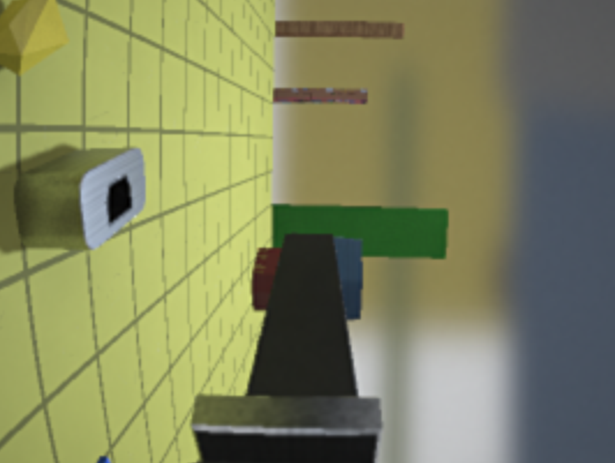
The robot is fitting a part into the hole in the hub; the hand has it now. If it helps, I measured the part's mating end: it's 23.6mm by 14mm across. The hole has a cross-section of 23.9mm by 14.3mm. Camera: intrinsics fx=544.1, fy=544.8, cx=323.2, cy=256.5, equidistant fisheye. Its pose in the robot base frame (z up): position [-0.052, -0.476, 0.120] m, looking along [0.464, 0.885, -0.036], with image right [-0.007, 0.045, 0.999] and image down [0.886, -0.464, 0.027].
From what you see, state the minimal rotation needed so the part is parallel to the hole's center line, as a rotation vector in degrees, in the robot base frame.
[0, 0, 0]
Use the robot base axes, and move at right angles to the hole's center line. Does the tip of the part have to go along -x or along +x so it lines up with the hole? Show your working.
Move down in the image ≈ -28.2 mm, along [0.90, -0.43, 0.00]
Move farther from the camera ≈ 6.2 mm, along [0.43, 0.90, 0.00]
x: -28.2 × 0.9 + 6.2 × 0.43 = -22.7 mm
So: -x
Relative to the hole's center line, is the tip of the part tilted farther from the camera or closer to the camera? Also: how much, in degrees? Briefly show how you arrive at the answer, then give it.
If it were straight, the part would be seen about 81° from end-on
It's seen about 81° from end-on
Its tail end leans 81 - 81 = 0°
So: 0°
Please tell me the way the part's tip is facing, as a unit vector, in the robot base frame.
[0.00, 0.00, -1.00]
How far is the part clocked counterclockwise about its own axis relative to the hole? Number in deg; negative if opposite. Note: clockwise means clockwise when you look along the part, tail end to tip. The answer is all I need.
13
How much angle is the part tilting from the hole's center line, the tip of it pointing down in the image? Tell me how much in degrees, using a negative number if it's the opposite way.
0
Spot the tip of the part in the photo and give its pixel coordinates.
[256, 275]
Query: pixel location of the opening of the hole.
[119, 198]
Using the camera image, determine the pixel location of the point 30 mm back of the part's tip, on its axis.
[339, 278]
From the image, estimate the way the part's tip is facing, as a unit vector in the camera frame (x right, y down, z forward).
[-1.00, -0.03, 0.04]
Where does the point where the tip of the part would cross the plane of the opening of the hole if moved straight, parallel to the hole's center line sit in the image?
[111, 270]
